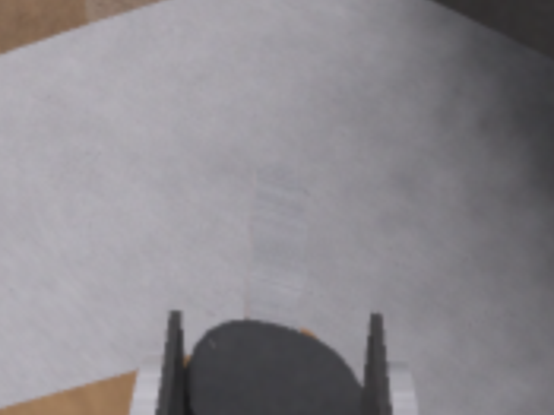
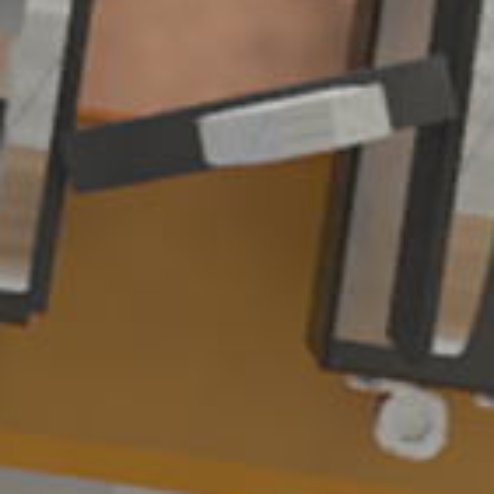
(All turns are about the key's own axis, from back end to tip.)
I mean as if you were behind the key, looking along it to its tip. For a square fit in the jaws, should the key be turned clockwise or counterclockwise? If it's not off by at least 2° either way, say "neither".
counterclockwise
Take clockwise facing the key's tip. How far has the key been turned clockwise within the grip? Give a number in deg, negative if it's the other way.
-20
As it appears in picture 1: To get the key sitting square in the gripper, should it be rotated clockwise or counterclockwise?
counterclockwise
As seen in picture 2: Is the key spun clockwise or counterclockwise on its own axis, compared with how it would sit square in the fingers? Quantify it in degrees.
20° counterclockwise
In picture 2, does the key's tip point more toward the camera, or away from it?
toward
